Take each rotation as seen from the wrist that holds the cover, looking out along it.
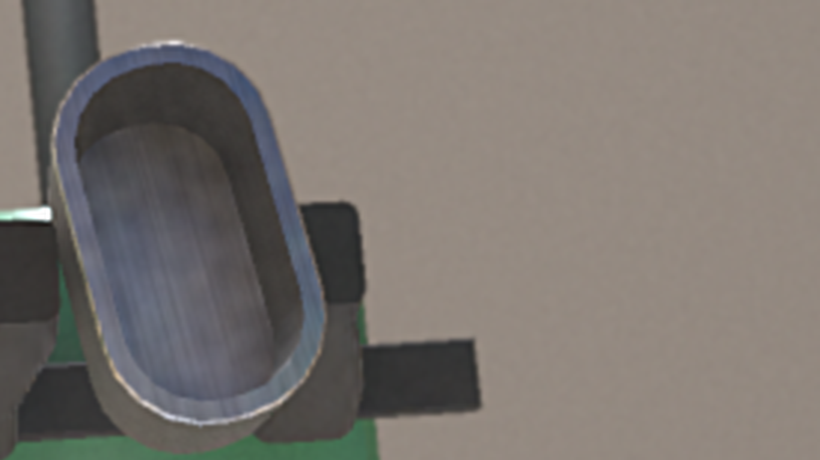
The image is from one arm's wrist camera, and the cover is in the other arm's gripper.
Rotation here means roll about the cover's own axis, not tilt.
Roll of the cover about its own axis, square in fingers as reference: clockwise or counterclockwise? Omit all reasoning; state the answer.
clockwise
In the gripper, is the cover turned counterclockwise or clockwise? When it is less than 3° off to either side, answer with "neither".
clockwise
